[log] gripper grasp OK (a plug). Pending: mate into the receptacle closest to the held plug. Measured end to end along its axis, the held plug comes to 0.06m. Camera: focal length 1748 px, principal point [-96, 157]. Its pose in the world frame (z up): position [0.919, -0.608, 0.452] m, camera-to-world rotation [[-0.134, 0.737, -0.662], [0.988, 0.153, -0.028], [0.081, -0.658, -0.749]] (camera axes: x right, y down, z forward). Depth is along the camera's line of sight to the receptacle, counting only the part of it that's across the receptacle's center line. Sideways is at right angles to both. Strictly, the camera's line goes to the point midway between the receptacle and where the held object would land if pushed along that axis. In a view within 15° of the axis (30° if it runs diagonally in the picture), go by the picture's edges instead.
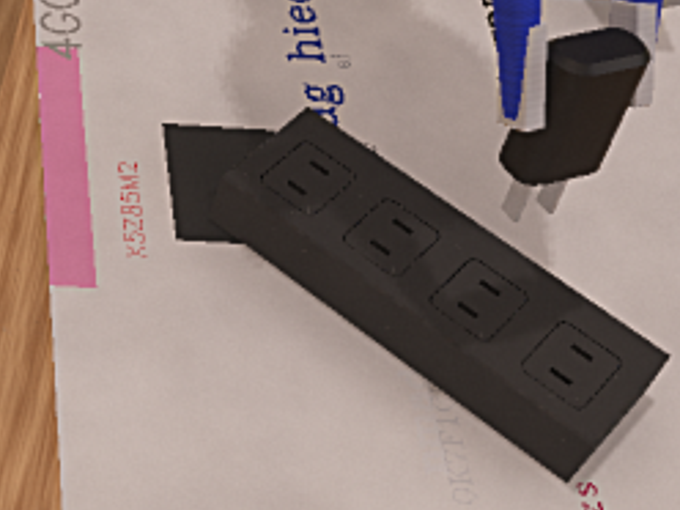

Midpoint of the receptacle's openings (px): [479, 299]
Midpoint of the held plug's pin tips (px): [526, 211]
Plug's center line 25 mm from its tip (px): [556, 145]
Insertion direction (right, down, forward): [-0.08, 0.66, 0.75]
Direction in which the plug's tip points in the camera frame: [-0.10, 0.76, 0.65]
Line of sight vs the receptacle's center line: 42.7°
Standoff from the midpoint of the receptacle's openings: 43.1 mm
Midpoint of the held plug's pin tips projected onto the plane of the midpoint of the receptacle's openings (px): [478, 300]
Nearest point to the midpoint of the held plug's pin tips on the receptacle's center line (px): [527, 210]
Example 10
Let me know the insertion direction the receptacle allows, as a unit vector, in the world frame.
[0.00, 0.00, -1.00]
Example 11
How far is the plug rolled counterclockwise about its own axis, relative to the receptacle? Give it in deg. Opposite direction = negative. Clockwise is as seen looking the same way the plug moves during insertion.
-23.7
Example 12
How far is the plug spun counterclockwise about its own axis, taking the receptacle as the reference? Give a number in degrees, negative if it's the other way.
-23.7
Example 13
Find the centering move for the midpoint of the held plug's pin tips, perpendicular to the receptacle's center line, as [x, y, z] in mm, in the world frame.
[-0.7, 0.4, 0.0]
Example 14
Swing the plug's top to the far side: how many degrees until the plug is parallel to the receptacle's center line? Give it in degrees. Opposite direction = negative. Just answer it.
-7.3
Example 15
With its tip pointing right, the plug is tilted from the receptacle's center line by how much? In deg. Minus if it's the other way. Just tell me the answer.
3.6
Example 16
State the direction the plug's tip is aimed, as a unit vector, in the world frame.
[0.14, 0.00, -0.99]
